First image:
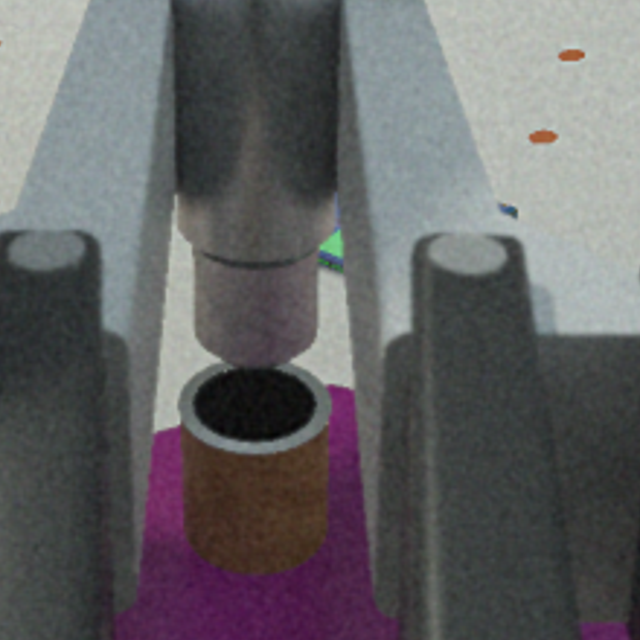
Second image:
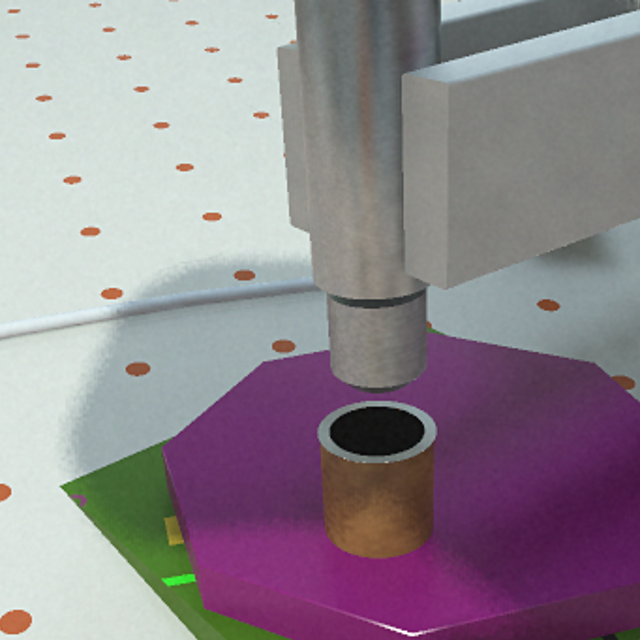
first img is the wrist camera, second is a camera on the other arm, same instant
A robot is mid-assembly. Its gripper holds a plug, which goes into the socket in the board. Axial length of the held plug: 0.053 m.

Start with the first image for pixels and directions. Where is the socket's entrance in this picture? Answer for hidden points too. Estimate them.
x=254, y=403

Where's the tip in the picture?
x=255, y=344

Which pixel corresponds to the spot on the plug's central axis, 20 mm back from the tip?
x=256, y=162

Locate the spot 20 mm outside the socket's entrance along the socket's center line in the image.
x=253, y=230

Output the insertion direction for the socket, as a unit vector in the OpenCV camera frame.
[0.02, 0.92, 0.38]

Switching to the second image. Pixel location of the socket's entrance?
x=376, y=430

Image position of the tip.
x=379, y=376

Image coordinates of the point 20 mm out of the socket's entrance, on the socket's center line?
x=373, y=287

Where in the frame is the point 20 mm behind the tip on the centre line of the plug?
x=374, y=224

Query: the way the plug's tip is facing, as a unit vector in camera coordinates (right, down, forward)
[0.08, 0.84, 0.54]

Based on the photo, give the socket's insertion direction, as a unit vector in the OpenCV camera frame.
[0.07, 0.84, 0.54]

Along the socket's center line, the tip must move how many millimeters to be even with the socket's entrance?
8 mm

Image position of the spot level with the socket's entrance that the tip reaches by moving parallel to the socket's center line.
x=380, y=428

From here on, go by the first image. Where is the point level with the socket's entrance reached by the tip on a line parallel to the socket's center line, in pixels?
x=256, y=408

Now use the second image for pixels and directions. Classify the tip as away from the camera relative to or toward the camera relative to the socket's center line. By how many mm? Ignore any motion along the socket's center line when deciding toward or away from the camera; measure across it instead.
1 mm away

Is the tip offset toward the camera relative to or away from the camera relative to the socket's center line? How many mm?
1 mm away

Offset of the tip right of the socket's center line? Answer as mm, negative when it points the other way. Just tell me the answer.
0

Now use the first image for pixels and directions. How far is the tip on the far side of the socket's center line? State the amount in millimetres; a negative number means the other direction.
-1

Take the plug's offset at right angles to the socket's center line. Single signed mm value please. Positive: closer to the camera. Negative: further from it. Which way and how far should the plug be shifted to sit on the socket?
-1
